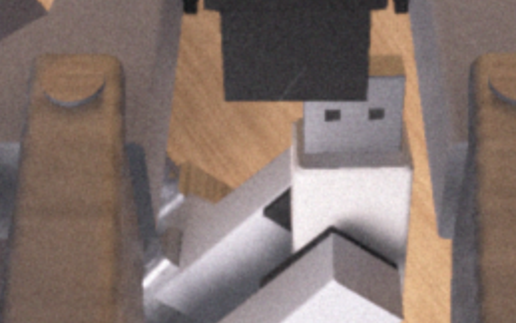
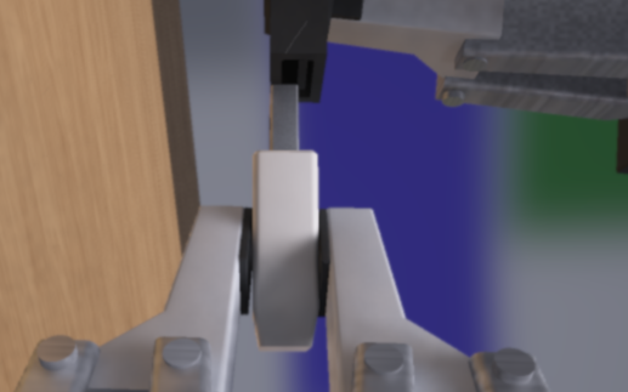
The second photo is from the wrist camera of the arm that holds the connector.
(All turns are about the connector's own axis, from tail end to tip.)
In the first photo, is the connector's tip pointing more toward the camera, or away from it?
Toward
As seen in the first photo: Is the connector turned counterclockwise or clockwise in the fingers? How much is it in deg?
Counterclockwise, 2°
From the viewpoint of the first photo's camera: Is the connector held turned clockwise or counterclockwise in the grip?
Counterclockwise
